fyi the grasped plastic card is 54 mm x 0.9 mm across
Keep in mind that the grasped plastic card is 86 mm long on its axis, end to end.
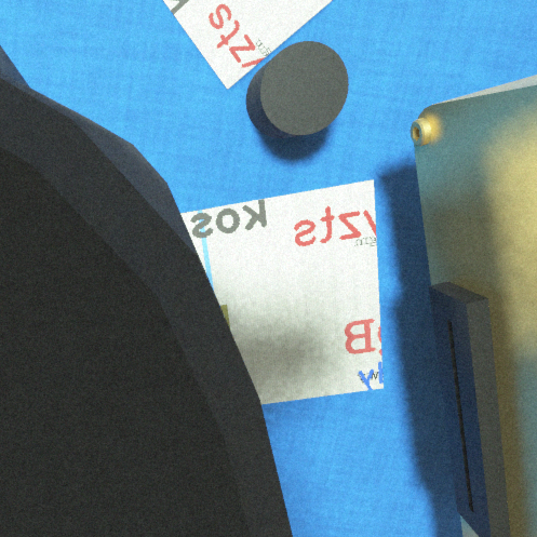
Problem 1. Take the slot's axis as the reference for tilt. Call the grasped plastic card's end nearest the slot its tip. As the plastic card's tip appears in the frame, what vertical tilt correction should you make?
Tip tilted up
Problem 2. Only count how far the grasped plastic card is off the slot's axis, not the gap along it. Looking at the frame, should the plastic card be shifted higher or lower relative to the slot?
Lower
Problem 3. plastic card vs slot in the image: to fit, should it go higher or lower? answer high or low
low
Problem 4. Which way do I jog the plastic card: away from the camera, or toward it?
away
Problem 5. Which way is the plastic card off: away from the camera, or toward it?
toward
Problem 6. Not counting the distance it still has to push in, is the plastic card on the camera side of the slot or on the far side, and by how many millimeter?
On the camera side, 10.7 mm.
